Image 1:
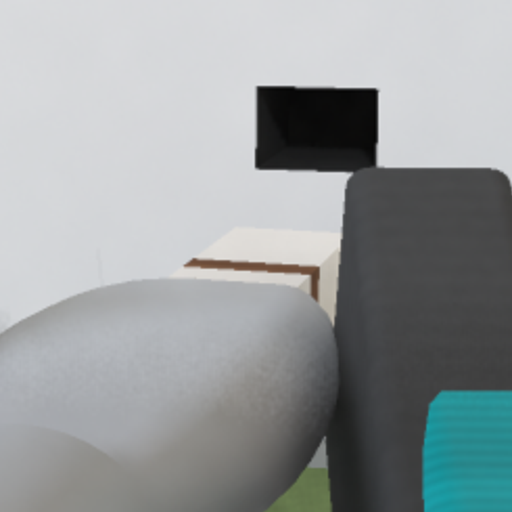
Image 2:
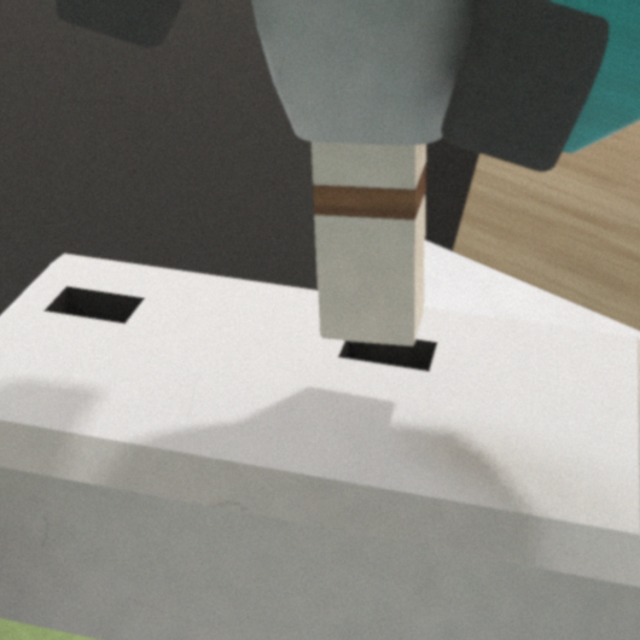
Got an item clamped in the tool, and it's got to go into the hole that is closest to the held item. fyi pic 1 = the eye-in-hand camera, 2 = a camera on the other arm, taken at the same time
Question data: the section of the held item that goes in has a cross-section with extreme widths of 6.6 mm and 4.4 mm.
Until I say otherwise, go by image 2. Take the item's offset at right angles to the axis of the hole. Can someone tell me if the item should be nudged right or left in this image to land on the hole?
It should be nudged right.

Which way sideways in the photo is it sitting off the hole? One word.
left

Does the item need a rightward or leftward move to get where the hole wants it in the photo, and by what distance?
Rightward, 1.3 mm

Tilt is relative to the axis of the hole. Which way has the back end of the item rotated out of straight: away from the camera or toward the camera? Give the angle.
Toward the camera, 2°

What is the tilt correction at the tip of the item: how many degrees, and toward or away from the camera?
2° toward the camera

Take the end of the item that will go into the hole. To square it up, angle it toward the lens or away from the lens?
Toward the lens

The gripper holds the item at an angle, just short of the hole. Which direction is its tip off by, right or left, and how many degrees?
Right, 5 degrees

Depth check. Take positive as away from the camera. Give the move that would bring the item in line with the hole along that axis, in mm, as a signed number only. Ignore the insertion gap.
+7.2

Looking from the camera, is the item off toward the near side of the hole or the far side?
Near side
